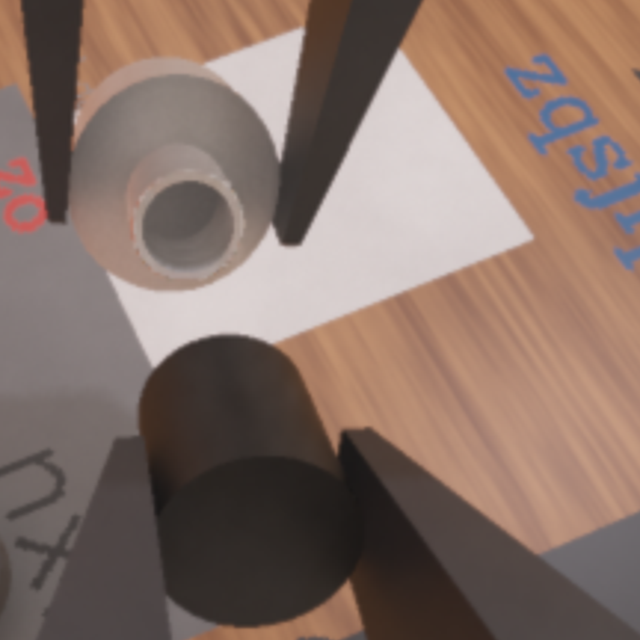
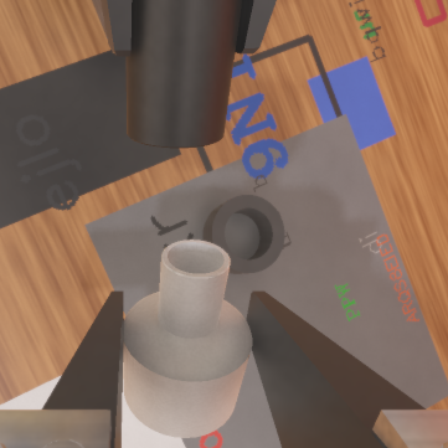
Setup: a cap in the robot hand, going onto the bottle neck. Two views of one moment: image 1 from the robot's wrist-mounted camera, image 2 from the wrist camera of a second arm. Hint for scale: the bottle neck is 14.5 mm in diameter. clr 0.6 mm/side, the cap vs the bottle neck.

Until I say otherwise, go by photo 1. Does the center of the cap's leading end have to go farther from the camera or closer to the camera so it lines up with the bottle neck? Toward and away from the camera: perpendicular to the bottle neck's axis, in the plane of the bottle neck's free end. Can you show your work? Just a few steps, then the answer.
Photo 1: leading end at (222, 411), bottle neck at (187, 228)
Photo 2: leading end at (174, 134), bottle neck at (195, 257)
Let g be the gap along the axis, d the offset away from photo 1's camera, and s the offset to the right in photo 1
s ≈ -2.8 mm
In photo 1 it looks 21.1 mm out along the axis: 0.28 g + 0.96 d + 0.04 s = 21.1
In photo 2 it looks 24.8 mm out along the axis: 0.83 g + 0.44 d - 0.33 s = 24.8
Solving: g = 20.2 mm, d = 16.2 mm
Answer: closer
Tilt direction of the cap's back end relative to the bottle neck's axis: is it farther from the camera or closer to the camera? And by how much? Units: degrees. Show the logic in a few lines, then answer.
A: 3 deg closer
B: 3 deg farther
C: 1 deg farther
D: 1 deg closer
Leading end at (222, 411)
20 mm back along its center line: (247, 507)
If it were straight, that would be at (248, 499)
The difference has a component of 7.5 px farther from the camera
At about 8.47 px/mm, that's 7.5 / 8.47 = 0.9 mm
Its back end leans asin(0.9 / 20) = 3° that way, so its leading end points closer to the camera
Answer: B
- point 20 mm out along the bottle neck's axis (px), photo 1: (205, 276)
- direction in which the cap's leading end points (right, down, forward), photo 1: [-0.03, -0.53, 0.85]
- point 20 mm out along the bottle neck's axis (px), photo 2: (207, 163)
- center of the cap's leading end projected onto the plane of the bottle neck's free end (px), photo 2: (168, 220)
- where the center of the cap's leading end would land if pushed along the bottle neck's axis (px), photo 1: (203, 346)
